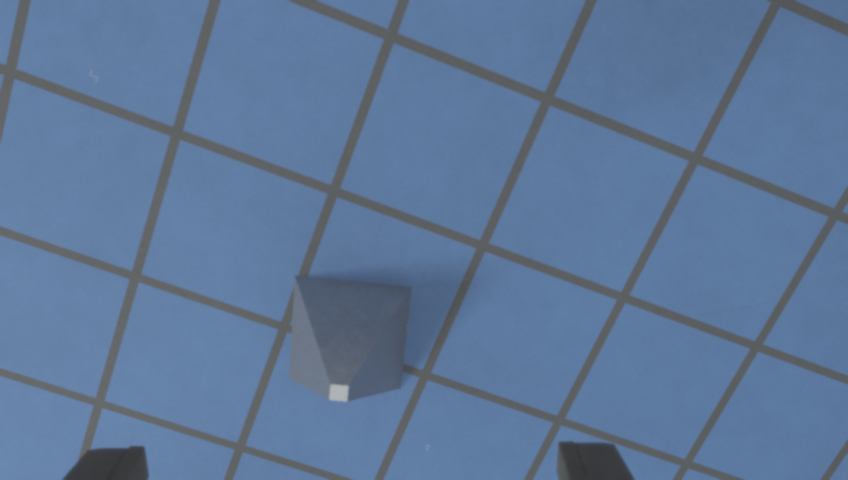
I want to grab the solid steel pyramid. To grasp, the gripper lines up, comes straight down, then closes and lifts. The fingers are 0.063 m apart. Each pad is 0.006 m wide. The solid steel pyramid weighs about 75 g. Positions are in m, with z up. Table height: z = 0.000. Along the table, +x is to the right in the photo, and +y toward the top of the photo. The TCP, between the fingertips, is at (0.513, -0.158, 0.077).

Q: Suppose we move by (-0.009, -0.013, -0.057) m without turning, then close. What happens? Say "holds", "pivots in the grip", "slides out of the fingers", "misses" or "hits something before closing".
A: holds
